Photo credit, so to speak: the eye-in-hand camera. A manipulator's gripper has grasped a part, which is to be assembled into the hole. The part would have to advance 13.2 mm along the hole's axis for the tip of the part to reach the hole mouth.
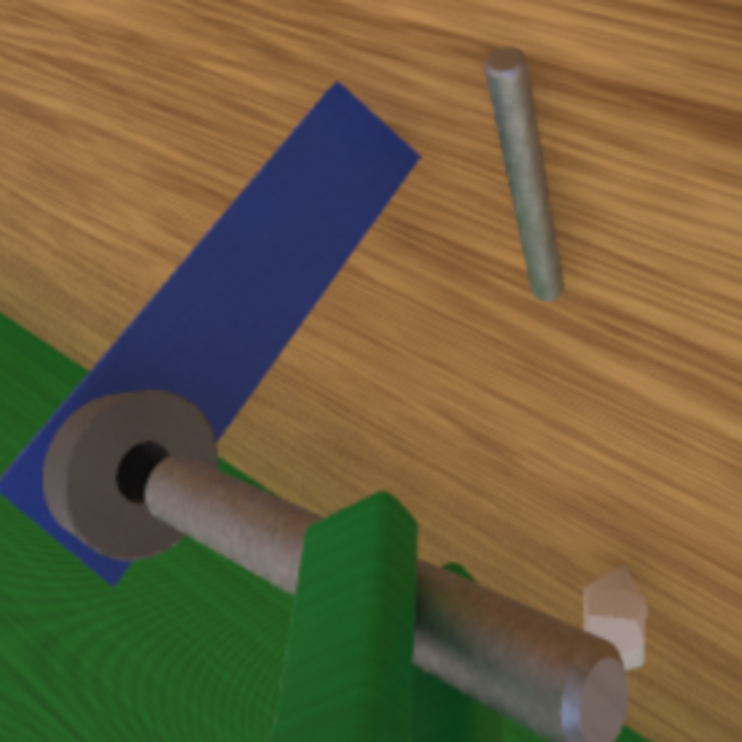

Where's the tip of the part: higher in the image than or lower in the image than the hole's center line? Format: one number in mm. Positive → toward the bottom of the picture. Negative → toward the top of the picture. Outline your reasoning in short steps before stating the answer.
Tip at [169, 485], hole at [144, 472]
Gap along the axis ≈ 13.2 mm
Pushed straight in, it lands at [149, 480]
Its miss has a component of 8.1 px toward the bottom of the picture
Scale that way ≈ 8.16 px/mm
Offset = 8.1 / 8.16 = 1.0 mm
So: 1.0
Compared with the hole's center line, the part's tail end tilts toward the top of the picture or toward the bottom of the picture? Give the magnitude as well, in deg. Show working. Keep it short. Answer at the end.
Tip at [169, 485]
50 mm back along its center line: [410, 606]
If it were straight, that would be at [292, 517]
The difference has a component of 100.1 px toward the bottom of the picture
At about 13.34 px/mm, that's 100.1 / 13.34 = 7.5 mm
Its tail end leans asin(7.5 / 50) = 9° that way, so its tip points toward the top of the picture
So: down, 9°
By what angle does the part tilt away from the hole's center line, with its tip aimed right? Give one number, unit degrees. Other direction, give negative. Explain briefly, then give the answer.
Tip at [169, 485]
50 mm back along its center line: [410, 606]
If it were straight, that would be at [292, 517]
The difference has a component of 131.4 px right
At about 10.51 px/mm, that's 131.4 / 10.51 = 12.5 mm
Its tail end leans asin(12.5 / 50) = 14° that way, so its tip points left
So: -14
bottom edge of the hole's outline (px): [140, 503]
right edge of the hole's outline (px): [172, 471]
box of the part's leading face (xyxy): [149, 461, 189, 509]
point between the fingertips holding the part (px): [405, 551]
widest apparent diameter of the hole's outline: 65 px
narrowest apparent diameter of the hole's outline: 53 px
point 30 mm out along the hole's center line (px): [194, 483]
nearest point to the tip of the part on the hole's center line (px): [164, 476]
